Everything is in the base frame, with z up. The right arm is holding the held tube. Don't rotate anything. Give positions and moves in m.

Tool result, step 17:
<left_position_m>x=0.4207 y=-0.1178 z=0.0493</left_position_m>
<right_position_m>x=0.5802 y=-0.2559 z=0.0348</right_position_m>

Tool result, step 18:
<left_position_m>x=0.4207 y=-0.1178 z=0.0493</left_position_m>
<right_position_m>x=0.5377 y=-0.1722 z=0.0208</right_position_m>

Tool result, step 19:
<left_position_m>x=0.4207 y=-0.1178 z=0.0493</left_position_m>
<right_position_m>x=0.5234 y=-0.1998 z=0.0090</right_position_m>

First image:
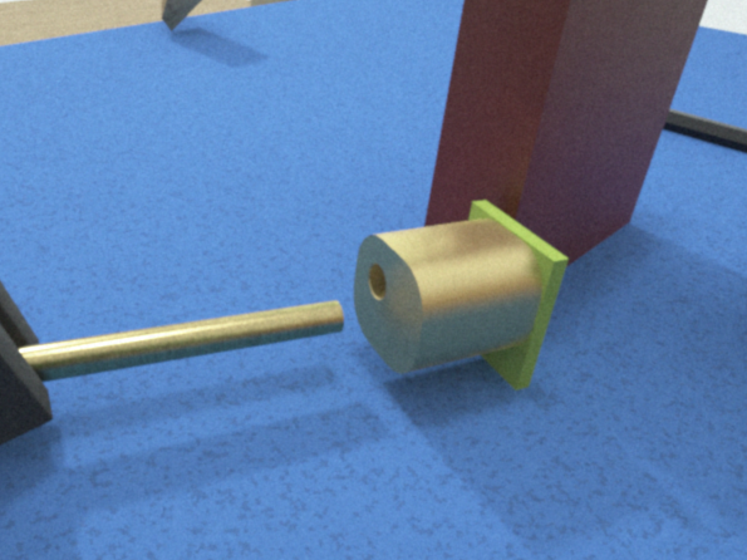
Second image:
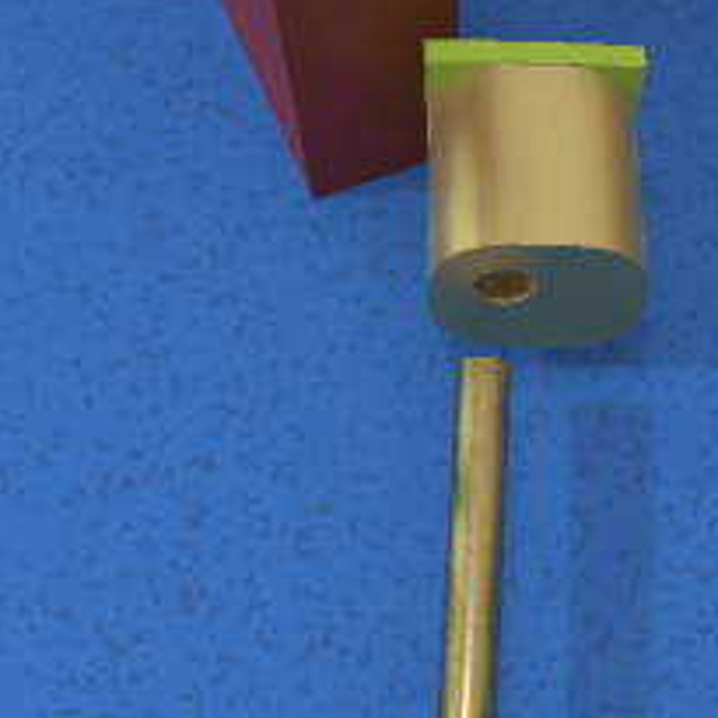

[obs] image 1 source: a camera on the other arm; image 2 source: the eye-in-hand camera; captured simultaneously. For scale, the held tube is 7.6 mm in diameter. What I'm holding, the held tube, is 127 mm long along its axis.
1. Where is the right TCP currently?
x=0.5234 y=-0.1998 z=0.0090

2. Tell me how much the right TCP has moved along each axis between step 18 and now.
x=-0.0143 y=-0.0276 z=-0.0118
